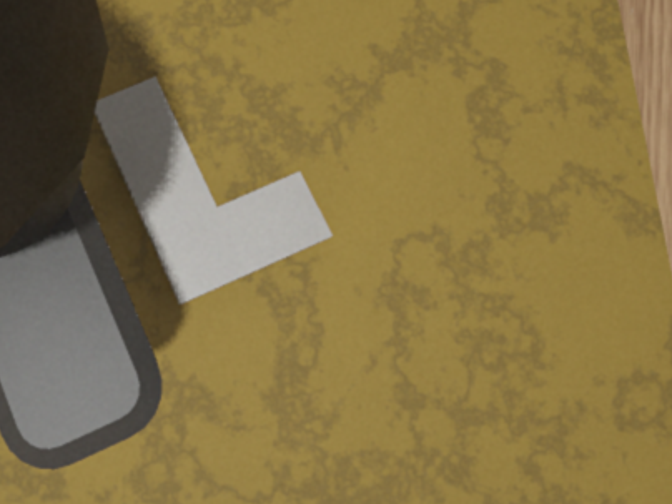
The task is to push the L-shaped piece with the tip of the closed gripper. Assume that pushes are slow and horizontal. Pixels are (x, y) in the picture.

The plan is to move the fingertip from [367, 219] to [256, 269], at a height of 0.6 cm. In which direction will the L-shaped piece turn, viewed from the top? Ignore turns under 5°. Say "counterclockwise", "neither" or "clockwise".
clockwise
